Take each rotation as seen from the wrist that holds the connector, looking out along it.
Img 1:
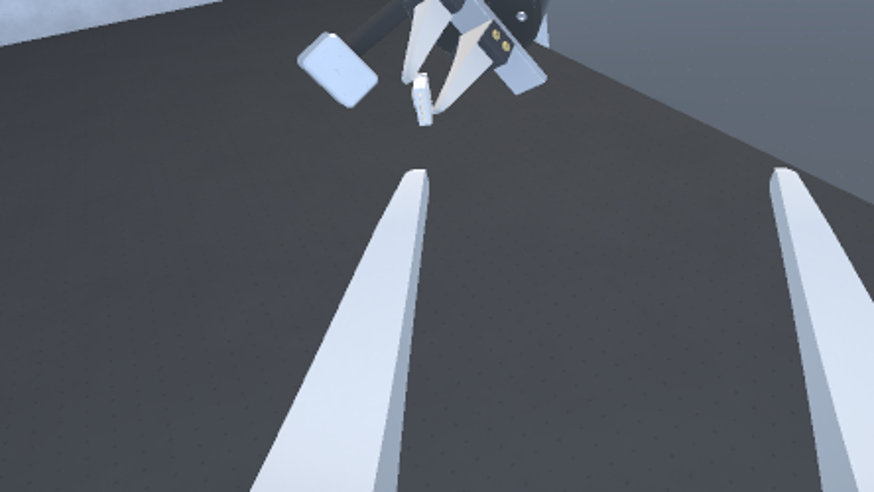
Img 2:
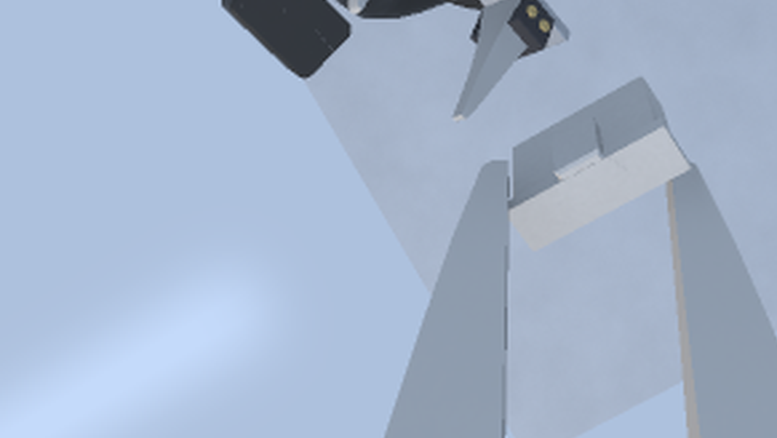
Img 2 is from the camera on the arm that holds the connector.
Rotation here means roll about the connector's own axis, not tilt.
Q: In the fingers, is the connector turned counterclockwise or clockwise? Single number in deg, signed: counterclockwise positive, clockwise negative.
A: 32
